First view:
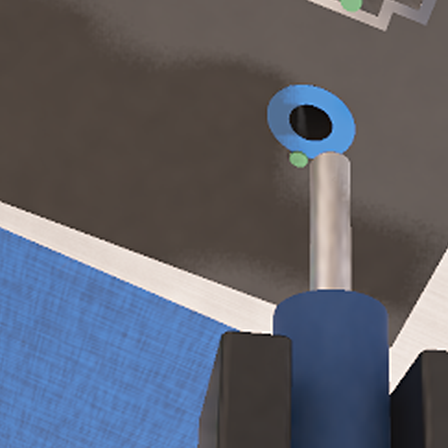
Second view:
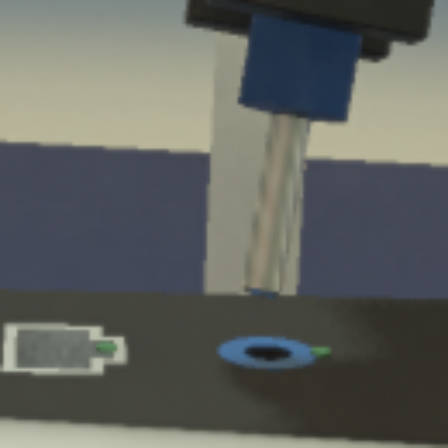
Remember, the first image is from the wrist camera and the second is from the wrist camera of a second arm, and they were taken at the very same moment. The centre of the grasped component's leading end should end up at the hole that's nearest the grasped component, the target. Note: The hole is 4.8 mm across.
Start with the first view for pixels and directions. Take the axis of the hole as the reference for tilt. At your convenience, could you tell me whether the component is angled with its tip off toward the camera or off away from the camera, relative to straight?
Toward
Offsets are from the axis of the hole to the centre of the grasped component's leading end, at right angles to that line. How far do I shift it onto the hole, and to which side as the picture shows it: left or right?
3.3 mm to the left
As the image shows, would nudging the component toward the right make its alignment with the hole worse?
Yes
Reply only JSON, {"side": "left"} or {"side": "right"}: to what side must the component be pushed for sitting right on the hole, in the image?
{"side": "left"}
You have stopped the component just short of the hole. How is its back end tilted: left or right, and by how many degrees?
Right, 17°
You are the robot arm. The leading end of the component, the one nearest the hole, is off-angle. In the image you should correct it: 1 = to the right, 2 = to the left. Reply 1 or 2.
1
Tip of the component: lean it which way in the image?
Right
